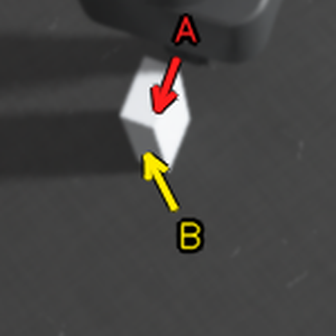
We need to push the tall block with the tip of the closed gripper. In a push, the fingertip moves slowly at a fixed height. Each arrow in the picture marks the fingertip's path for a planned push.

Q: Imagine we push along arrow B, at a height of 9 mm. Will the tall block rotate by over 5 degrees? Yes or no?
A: Yes
